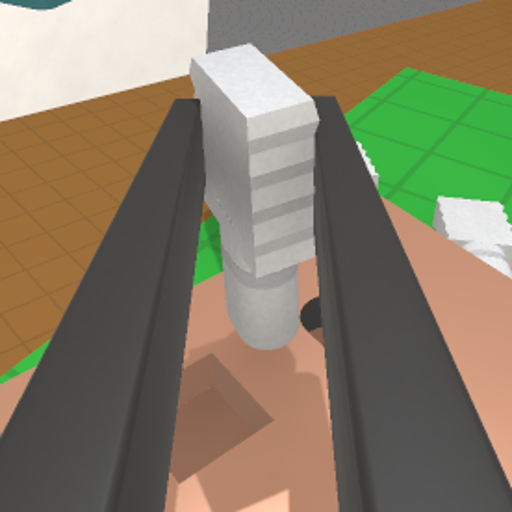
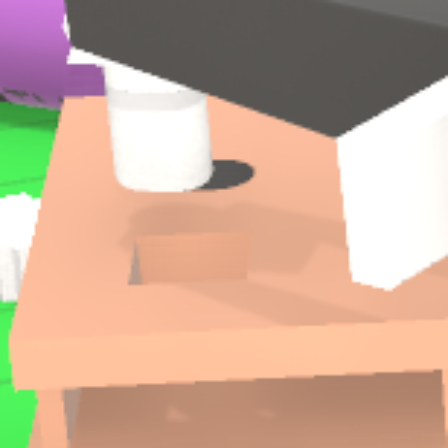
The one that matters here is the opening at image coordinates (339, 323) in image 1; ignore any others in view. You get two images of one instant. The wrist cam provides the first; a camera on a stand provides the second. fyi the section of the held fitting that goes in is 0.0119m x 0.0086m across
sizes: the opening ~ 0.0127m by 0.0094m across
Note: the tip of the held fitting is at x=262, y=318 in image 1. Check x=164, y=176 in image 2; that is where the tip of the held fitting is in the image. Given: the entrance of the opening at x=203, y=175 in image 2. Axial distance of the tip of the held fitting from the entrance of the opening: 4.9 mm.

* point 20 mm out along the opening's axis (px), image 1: x=345, y=209
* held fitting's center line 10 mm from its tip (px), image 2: x=156, y=100
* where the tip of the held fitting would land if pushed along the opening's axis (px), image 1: x=263, y=345
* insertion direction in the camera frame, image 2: [0.06, 0.86, 0.50]
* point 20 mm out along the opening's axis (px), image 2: x=189, y=21
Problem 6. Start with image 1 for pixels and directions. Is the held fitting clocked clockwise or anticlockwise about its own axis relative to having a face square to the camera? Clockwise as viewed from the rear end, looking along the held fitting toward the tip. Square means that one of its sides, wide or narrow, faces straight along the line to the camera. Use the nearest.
anticlockwise
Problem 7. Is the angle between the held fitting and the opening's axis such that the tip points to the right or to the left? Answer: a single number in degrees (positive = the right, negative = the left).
2
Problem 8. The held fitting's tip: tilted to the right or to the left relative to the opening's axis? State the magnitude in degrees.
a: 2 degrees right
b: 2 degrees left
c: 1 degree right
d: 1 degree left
a
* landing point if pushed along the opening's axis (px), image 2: x=168, y=213
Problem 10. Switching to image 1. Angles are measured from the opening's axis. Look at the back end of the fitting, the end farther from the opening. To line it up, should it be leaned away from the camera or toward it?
Away
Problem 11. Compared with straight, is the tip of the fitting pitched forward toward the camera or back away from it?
The tip is pitched back away from the camera.
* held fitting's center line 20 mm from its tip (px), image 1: x=255, y=199
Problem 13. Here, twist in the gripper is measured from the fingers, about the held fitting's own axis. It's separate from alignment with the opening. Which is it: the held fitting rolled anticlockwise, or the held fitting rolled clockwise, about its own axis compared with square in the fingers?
anticlockwise
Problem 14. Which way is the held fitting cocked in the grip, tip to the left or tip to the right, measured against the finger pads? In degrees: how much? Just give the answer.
1 degree right
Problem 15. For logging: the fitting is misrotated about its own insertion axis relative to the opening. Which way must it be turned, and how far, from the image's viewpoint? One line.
counterclockwise 13 degrees
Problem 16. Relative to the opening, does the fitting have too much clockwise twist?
Yes.
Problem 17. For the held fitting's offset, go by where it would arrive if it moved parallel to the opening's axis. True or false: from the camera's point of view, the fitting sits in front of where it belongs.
True
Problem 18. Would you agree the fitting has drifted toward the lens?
Yes
